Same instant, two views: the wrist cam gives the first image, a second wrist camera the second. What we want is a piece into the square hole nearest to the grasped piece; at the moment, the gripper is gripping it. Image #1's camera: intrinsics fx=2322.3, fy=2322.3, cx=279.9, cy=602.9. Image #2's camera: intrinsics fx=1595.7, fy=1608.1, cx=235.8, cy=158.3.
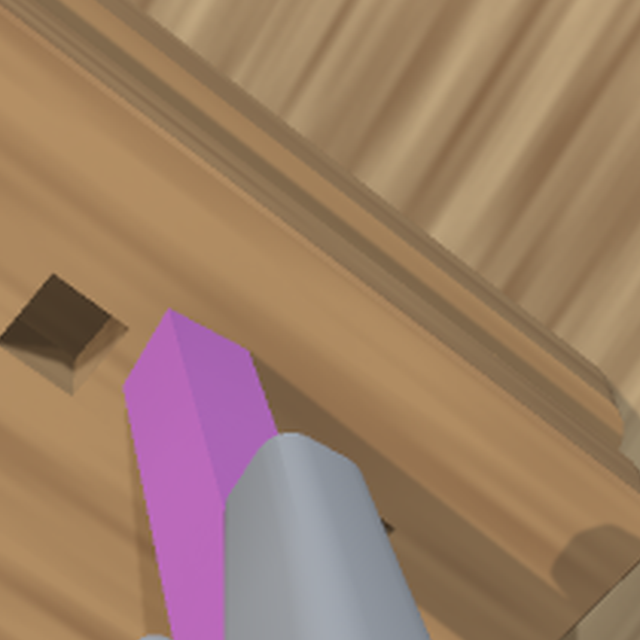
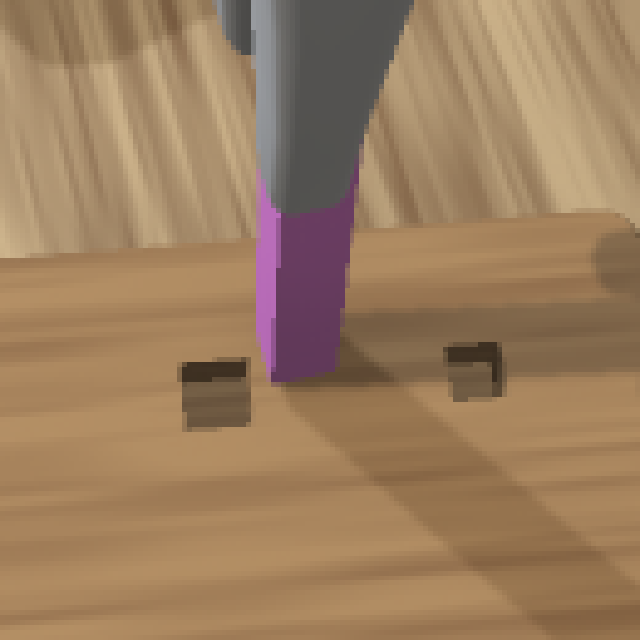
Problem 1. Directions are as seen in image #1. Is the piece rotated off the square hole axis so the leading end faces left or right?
left
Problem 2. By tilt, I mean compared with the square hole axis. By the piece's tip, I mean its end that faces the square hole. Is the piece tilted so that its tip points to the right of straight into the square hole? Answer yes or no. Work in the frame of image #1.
no
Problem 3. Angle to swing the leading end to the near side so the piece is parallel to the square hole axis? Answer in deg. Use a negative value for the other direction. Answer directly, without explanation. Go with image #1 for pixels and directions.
7
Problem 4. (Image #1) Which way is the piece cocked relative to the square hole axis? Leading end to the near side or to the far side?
far side
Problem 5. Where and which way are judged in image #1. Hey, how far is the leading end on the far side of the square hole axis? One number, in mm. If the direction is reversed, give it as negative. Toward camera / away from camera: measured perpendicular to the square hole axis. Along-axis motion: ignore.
2
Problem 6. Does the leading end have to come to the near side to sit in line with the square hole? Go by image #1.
yes
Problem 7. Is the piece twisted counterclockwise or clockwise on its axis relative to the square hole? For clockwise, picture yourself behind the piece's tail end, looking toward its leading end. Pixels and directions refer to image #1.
counterclockwise
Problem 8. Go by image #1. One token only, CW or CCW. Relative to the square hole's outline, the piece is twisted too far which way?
CCW
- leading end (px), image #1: (185, 368)
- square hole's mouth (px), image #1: (62, 335)
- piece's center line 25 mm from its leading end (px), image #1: (219, 491)
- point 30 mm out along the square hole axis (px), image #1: (42, 530)
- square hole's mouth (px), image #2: (216, 394)
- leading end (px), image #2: (294, 349)
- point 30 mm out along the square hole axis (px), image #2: (218, 292)
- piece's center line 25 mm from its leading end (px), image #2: (303, 226)
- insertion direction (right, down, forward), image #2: [-0.02, 0.43, 0.90]
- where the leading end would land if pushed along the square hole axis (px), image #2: (294, 351)
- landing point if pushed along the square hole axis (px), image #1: (185, 364)
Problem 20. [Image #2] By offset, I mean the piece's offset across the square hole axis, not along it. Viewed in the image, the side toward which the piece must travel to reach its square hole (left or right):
Left
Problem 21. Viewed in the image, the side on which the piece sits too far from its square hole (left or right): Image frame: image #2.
Right
